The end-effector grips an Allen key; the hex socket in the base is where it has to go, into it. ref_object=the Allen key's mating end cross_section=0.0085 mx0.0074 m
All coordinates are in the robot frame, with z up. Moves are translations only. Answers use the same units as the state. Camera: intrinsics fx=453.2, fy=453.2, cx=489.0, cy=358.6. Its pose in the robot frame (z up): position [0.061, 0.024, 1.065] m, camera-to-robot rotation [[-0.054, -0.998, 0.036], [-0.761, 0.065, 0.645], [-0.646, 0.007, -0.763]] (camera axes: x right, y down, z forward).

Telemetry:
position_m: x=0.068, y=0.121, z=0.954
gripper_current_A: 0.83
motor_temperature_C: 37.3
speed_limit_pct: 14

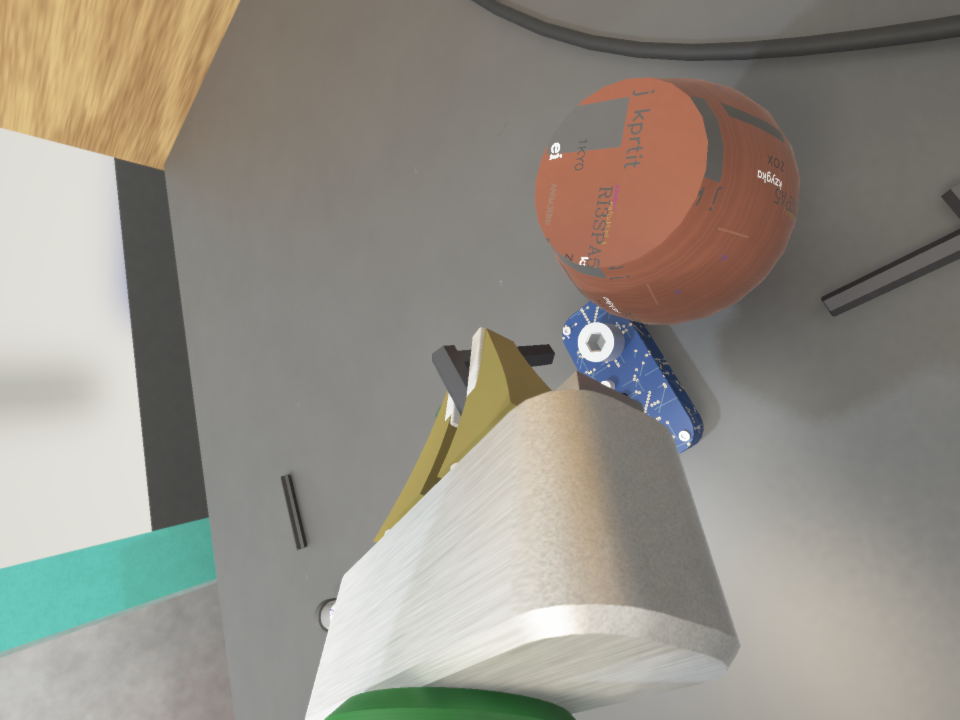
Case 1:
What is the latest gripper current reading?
0.83 A
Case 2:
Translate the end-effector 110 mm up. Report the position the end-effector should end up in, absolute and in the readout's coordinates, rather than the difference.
x=0.068, y=0.121, z=1.064
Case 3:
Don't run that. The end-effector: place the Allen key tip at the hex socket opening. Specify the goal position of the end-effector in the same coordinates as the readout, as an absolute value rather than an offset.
x=0.074, y=0.124, z=0.910
